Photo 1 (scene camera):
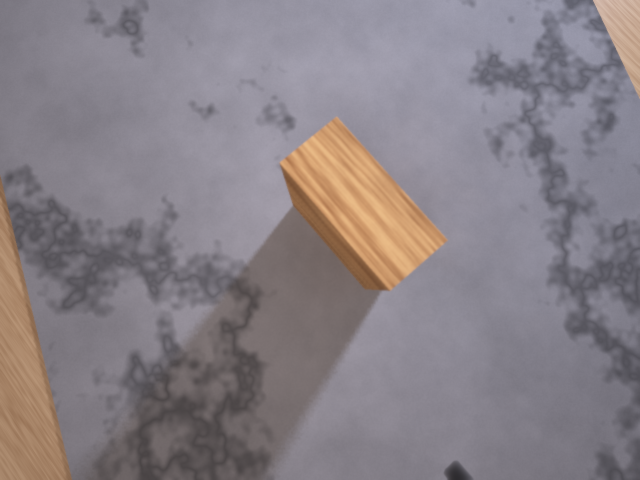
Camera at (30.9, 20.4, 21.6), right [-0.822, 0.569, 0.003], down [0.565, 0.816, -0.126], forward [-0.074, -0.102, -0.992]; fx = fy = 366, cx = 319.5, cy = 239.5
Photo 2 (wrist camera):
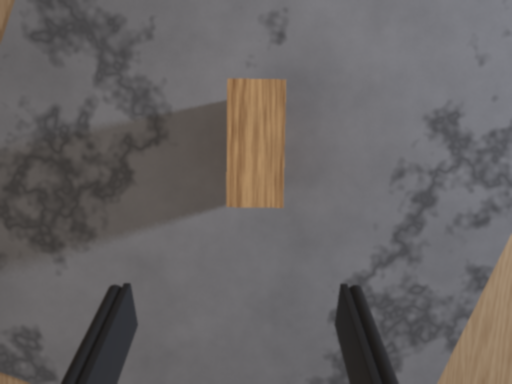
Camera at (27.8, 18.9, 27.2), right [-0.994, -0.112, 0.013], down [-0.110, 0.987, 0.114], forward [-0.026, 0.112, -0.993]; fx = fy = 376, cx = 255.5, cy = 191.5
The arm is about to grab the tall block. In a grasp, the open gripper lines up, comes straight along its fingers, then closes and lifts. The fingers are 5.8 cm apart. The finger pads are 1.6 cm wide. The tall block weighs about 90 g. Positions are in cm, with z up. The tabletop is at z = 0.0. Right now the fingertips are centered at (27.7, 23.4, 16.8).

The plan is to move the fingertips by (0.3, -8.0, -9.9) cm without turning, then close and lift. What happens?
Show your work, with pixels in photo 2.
Open fingertips: (198, 79) and (308, 80)
Their height above the table: 6.9 cm
Way in: clear.
The fingers overlap it by 1.0 cm from their tips.
Width at the pads: 2.9 cm
Once gripped, the pads press on it head-on.
Weight: about 90 g
Center of mass: (255, 145)
The pads can hold that.
Answer: It's held firmly, and lifts cleanly.

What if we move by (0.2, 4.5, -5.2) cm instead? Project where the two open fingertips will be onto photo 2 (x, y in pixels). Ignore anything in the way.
(158, 353) and (291, 353)

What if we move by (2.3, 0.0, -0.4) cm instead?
(61, 291) and (258, 291)
